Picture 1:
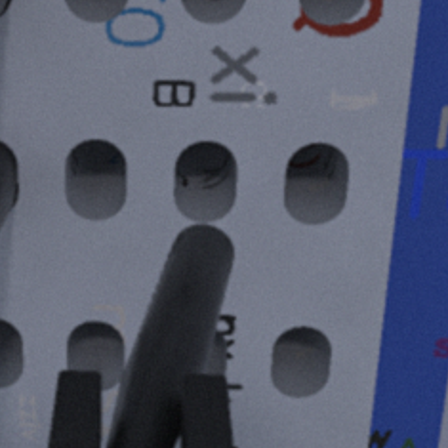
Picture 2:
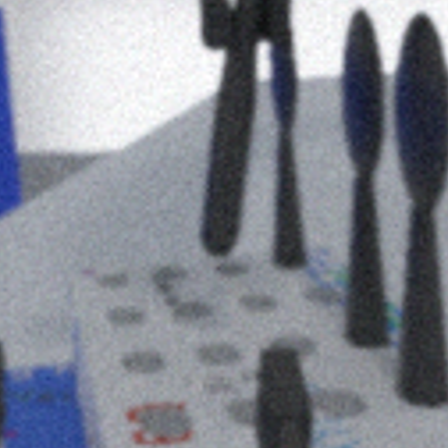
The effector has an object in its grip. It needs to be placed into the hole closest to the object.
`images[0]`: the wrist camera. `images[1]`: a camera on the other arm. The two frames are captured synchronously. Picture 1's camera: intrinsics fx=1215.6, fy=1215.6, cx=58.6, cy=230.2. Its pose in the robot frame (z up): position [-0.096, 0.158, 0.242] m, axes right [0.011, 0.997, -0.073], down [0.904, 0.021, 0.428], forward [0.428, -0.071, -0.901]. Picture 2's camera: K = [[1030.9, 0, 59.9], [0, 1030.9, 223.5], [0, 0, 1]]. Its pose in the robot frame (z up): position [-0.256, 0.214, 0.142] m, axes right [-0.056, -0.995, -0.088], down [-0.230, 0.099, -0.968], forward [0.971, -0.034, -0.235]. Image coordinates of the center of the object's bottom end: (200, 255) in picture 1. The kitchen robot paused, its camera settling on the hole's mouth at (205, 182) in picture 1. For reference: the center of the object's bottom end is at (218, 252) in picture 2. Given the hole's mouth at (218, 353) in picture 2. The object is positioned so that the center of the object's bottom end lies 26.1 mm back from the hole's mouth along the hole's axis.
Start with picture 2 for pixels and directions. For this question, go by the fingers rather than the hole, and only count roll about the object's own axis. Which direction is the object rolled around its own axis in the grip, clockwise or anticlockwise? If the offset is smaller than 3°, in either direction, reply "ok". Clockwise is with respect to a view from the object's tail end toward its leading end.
clockwise
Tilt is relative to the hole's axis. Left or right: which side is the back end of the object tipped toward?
Right
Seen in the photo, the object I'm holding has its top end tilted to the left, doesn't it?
No
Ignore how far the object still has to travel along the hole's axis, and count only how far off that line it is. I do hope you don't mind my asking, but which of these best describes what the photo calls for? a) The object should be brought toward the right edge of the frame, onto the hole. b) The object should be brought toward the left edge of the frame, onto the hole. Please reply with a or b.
b
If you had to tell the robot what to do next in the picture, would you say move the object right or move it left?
I'd say move it left.
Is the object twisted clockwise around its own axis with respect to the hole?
yes
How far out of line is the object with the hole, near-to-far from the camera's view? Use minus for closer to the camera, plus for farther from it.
+2 mm
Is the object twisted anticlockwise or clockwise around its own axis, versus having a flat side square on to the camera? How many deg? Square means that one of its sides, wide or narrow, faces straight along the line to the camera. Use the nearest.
Hard to tell from this view: probably between 19.0° clockwise and 10.0° anticlockwise. A closer look or another angle would help.
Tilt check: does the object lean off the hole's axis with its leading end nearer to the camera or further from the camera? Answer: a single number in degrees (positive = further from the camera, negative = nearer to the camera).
1.1
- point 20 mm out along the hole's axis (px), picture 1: (209, 231)
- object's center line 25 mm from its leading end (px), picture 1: (178, 327)
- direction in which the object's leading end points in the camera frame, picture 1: [0.23, -0.37, 0.90]
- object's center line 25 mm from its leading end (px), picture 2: (229, 154)
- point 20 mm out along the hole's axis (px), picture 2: (214, 278)
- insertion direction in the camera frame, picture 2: [0.09, 0.97, 0.23]
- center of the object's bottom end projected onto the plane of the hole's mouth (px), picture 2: (223, 351)
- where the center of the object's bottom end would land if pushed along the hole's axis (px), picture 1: (196, 188)
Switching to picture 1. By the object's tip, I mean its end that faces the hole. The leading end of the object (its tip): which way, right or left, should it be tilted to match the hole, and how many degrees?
Left, 8.6°
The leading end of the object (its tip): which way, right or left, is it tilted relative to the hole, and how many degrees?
Right, 8.6°
